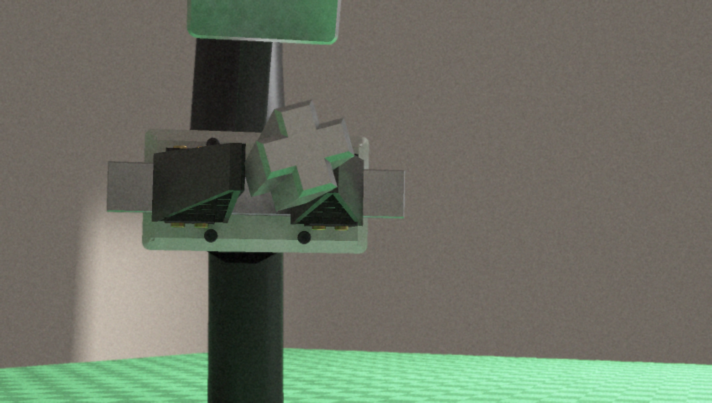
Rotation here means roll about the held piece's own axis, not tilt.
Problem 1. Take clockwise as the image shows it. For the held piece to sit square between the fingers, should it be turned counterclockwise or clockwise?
clockwise
